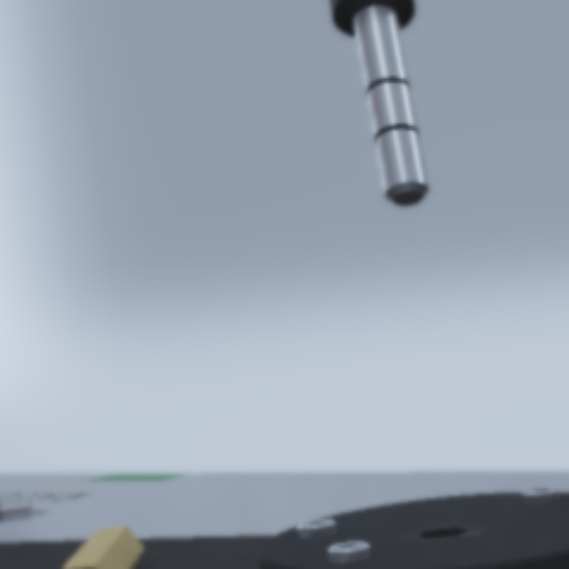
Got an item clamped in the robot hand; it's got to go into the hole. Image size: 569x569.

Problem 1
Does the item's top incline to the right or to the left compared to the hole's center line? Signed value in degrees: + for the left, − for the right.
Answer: 4
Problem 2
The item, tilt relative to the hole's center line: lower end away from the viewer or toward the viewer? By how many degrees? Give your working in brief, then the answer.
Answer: If it were straight, the item would be seen about 92° from end-on
It's seen about 118° from end-on
Its top leans 118 - 92 = 26° away from the viewer, so its lower end points toward the viewer
Answer: toward, 26°
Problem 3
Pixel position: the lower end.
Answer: (408, 199)
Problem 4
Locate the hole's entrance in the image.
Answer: (443, 533)
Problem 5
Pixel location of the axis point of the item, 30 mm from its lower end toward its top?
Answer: (374, 14)
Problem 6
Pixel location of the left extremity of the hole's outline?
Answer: (419, 535)
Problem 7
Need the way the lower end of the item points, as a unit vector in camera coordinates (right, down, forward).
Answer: [0.19, 0.94, -0.27]
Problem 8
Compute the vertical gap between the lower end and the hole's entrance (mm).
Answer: 47.4 mm
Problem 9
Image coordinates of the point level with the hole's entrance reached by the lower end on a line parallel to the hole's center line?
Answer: (441, 533)
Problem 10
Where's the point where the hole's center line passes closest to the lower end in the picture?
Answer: (409, 198)
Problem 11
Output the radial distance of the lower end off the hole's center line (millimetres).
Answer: 0.2 mm
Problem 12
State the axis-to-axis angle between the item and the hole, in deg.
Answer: 27°
